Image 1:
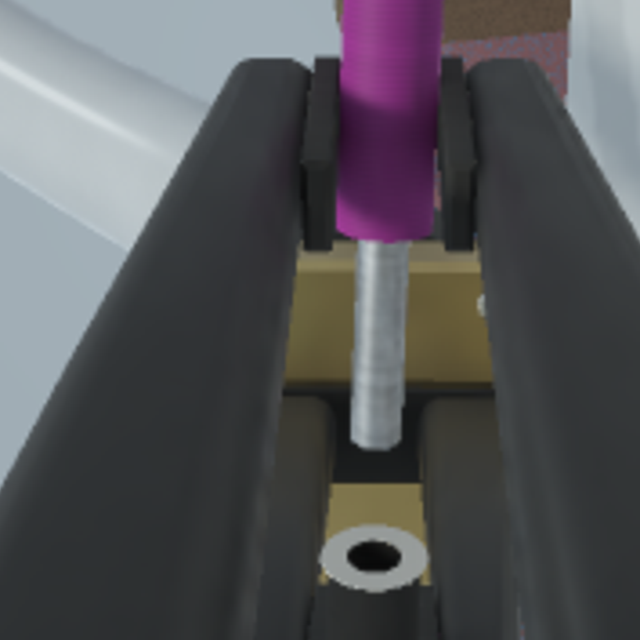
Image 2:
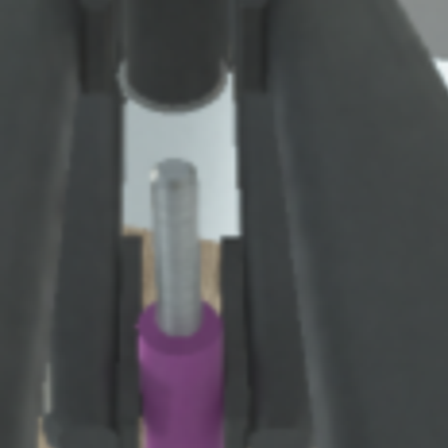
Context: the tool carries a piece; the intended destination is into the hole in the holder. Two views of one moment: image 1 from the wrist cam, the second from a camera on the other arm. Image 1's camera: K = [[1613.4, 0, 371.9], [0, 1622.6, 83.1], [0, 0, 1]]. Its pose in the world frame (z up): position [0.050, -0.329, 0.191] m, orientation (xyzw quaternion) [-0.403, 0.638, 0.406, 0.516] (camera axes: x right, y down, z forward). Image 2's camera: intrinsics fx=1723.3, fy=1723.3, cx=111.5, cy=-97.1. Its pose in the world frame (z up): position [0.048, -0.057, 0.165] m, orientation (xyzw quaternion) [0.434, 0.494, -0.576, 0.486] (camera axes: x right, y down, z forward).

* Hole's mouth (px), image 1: (374, 557)
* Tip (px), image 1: (375, 443)
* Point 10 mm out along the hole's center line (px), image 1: (375, 448)
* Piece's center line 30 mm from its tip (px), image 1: (390, 73)
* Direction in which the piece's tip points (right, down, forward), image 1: [-0.04, 0.97, 0.24]
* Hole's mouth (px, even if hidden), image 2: (173, 75)
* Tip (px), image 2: (173, 168)
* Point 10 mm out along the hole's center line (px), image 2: (173, 164)
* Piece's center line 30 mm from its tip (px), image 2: (183, 418)
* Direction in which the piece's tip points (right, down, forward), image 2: [-0.05, -0.85, -0.53]
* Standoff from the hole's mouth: 0.010 m
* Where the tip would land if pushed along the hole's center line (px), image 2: (173, 76)
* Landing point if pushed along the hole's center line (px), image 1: (374, 556)
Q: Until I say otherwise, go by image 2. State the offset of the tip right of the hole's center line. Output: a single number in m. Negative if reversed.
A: 0.000
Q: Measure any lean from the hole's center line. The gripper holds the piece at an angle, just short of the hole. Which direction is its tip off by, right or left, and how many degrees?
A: Left, 2 degrees
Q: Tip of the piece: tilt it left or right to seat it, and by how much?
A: Right by 2°
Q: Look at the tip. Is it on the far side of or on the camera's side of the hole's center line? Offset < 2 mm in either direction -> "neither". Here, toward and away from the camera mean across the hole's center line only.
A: neither
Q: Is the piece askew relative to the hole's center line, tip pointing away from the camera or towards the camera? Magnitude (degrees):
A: Away, 5 deg
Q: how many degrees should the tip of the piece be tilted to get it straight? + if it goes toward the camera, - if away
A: +5°
